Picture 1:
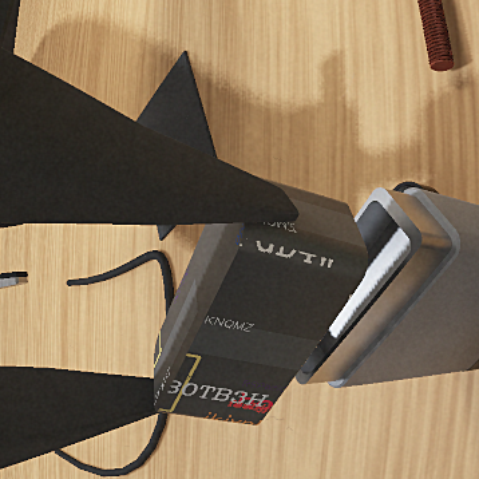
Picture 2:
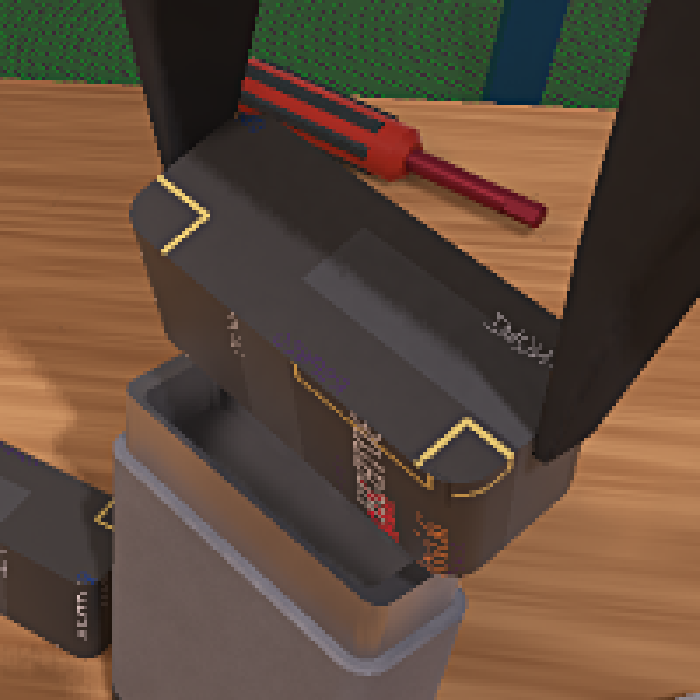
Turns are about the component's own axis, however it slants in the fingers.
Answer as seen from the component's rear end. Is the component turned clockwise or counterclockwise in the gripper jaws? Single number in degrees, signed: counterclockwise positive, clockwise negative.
-0.8

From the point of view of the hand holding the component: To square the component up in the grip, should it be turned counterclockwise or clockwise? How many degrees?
Counterclockwise, 0.8 deg
